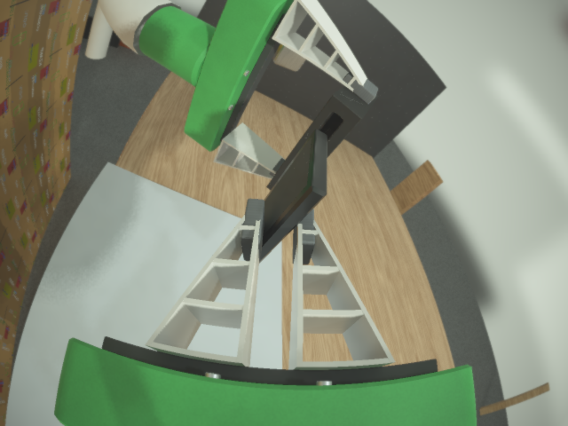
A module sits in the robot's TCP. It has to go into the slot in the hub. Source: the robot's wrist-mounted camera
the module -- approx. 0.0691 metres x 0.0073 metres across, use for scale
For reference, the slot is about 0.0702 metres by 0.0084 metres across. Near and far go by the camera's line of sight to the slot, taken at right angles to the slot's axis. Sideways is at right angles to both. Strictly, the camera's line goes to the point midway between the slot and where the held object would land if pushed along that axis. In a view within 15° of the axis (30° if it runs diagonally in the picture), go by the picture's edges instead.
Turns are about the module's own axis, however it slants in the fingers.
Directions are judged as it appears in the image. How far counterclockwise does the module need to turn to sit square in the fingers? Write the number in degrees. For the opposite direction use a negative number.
25
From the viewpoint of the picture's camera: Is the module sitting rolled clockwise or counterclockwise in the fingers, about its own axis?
Clockwise
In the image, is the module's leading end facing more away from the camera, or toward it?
Away
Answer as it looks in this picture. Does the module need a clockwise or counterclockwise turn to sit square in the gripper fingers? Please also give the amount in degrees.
Counterclockwise, 25°
